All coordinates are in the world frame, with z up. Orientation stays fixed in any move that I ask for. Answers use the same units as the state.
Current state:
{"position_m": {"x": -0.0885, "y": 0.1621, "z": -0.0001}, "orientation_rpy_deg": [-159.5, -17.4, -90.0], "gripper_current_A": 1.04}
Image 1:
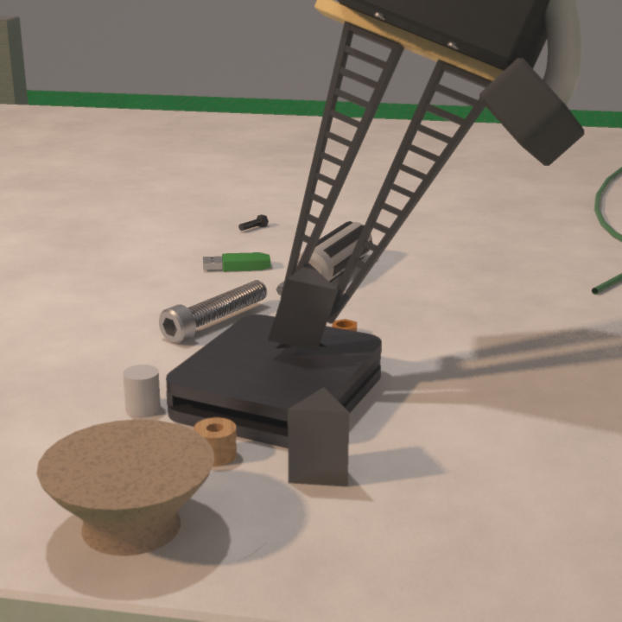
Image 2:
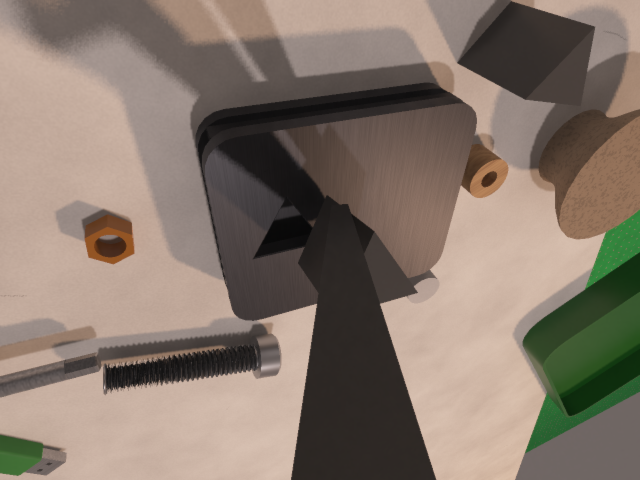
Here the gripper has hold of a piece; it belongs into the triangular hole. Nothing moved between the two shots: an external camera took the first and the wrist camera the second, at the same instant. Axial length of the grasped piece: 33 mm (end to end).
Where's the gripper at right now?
{"x": -0.0885, "y": 0.1621, "z": -0.0001}
